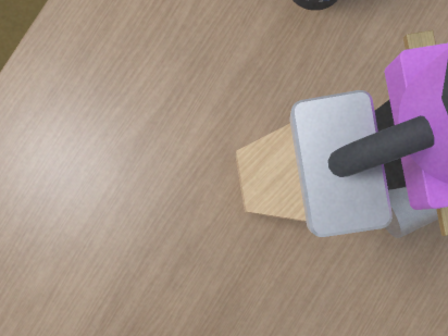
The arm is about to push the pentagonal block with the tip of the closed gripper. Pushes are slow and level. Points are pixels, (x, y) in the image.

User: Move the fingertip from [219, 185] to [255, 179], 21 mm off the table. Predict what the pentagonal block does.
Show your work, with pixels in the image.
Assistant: In the image, it goes mostly right.
The center of mass is at [280, 176].
The push's line passes through the center of mass.
Pushing right, through the center of mass, slides it with almost no turn.
Answer: It slides along with almost no turn.
